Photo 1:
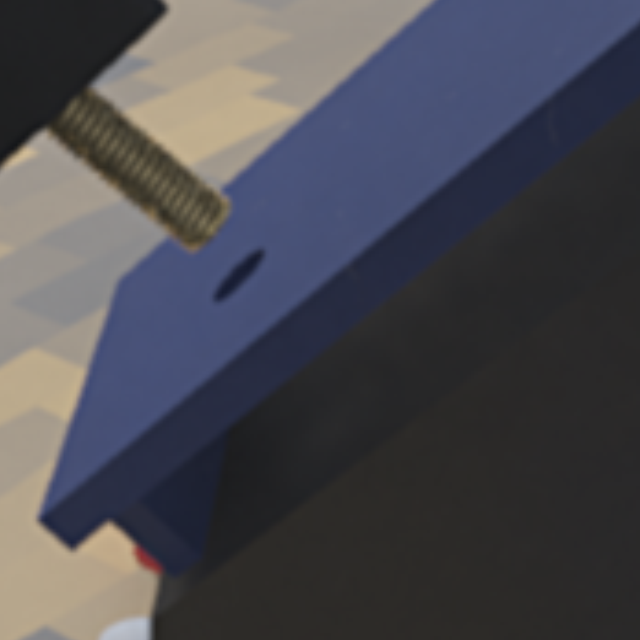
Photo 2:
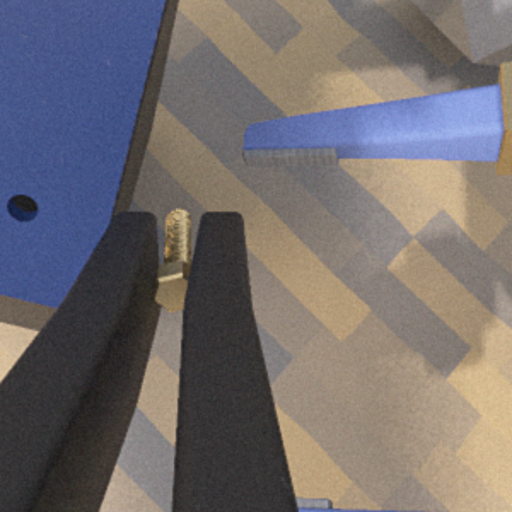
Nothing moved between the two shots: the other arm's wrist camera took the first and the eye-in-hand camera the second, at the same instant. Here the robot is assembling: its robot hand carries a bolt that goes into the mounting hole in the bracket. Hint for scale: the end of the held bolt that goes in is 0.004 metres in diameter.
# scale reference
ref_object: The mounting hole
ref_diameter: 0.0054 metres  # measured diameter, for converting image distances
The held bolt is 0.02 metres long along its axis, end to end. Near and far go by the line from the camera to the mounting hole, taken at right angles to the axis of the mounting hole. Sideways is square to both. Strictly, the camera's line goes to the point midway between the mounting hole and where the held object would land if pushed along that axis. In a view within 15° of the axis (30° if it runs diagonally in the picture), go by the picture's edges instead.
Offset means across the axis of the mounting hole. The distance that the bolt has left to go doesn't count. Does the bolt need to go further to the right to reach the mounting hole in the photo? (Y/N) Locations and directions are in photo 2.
N

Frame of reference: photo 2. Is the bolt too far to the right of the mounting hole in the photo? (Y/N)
Y

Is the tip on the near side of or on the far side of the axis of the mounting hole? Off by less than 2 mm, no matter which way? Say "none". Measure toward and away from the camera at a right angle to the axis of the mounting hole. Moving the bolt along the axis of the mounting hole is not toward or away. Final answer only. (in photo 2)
near side

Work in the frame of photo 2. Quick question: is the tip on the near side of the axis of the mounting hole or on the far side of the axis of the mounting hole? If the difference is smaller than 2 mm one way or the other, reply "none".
near side

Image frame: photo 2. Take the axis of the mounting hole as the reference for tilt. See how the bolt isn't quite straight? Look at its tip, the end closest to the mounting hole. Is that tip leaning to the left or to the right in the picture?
Left

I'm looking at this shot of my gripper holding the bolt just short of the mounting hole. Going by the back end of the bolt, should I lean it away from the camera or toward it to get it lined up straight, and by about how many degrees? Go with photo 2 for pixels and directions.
Toward the camera, 2°

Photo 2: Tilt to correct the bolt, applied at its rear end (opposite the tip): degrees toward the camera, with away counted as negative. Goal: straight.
2°
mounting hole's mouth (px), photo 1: [238, 275]
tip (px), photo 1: [210, 227]
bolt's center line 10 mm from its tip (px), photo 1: [82, 121]
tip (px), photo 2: [178, 218]
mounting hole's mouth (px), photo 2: [22, 208]
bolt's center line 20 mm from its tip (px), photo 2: [176, 294]
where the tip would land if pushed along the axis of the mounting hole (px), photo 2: [185, 189]
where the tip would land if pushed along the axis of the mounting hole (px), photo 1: [333, 345]
